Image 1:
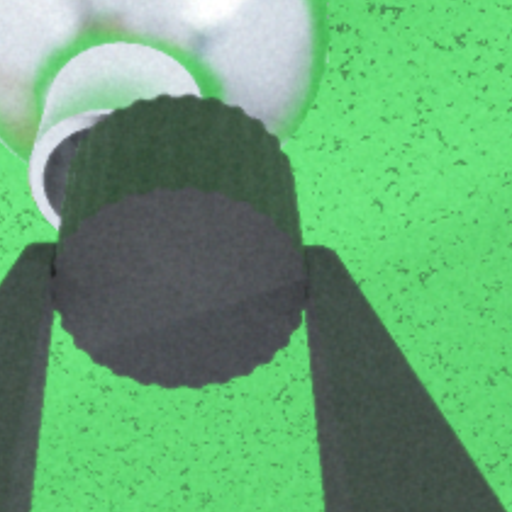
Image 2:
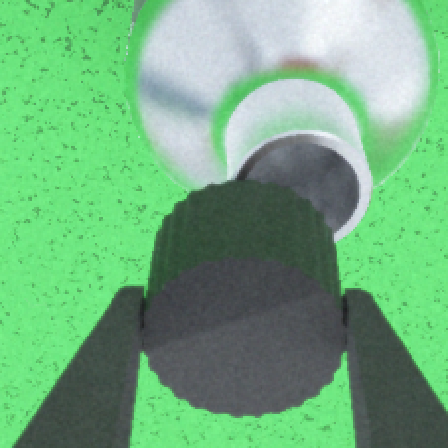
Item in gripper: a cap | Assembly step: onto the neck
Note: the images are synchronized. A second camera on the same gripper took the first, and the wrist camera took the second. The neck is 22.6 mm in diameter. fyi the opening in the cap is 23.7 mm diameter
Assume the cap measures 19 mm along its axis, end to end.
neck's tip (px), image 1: (112, 184)
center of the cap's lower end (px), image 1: (180, 191)
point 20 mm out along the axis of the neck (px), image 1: (95, 282)
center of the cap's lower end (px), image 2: (244, 257)
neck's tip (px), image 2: (301, 194)
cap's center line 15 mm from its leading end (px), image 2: (243, 321)
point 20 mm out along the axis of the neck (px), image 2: (314, 271)
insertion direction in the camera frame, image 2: [0.00, -0.46, 0.89]
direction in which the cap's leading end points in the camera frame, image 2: [0.05, -0.46, 0.89]
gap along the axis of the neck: 8.7 mm
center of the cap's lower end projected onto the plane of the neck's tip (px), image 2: (242, 224)
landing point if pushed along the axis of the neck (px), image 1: (183, 152)
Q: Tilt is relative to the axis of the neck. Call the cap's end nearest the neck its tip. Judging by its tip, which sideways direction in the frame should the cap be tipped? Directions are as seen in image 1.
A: Right
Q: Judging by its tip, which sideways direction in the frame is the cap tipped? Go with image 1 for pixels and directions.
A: Left
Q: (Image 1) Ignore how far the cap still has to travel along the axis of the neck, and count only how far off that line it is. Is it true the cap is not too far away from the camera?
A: Yes
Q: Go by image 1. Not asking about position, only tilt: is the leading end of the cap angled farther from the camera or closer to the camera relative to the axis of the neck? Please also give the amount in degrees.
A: 0°
